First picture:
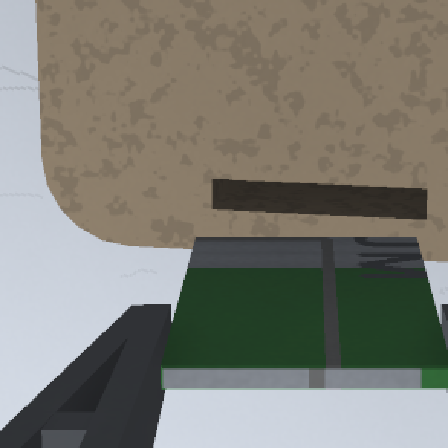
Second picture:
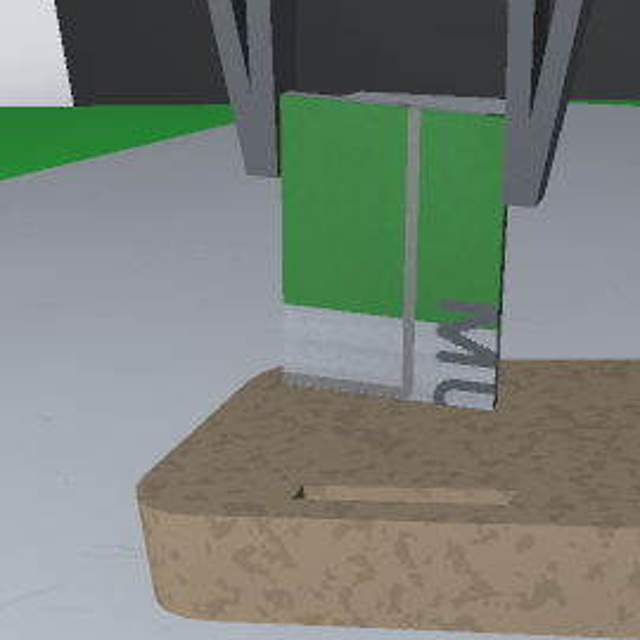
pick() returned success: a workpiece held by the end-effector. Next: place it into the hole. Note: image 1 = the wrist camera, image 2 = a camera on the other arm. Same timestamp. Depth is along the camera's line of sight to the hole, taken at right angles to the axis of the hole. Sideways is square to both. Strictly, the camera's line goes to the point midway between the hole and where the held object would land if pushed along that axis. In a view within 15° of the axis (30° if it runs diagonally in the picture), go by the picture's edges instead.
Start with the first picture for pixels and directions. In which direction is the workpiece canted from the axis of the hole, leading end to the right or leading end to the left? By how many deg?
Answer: 7° left

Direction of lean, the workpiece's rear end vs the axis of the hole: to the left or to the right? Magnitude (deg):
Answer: 7° right

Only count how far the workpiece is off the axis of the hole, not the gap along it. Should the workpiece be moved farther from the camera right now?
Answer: No

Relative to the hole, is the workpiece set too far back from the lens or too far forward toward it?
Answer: Too far back from the lens, 1.2 mm.

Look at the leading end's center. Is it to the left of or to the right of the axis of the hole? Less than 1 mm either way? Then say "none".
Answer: none

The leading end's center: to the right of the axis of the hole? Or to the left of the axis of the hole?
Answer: Right

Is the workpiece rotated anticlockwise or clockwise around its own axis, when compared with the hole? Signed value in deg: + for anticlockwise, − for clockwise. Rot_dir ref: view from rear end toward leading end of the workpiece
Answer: 0

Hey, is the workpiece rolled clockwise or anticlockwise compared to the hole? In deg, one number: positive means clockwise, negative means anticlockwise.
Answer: 0

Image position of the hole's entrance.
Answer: (318,198)

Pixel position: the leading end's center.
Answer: (306,245)

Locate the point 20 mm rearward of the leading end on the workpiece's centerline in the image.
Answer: (306,319)

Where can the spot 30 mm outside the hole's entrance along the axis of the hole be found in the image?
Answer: (280,292)

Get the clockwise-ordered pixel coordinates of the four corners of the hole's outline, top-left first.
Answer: (211,178), (427,187), (426,219), (212,209)

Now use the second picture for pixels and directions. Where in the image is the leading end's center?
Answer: (390,394)

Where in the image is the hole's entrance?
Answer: (402,494)

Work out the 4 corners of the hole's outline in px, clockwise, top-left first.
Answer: (302,485), (514,490), (507,504), (291,498)

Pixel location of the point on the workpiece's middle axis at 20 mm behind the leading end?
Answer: (393,219)

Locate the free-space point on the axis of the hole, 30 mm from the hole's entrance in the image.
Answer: (375,240)

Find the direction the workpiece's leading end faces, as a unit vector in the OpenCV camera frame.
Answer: [-0.07, 0.90, 0.43]

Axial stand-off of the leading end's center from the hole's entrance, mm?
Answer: 12.8 mm

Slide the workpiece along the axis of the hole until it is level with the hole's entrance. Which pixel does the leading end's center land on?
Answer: (401,499)

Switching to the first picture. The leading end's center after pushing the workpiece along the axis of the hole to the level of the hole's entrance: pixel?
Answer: (319,209)

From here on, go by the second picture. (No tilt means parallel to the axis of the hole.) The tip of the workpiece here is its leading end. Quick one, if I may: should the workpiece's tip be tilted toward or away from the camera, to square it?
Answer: Toward

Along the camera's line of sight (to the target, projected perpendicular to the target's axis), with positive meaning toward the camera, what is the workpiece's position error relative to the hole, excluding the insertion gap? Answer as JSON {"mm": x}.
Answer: {"mm": 1.3}

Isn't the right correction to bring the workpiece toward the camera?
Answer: No
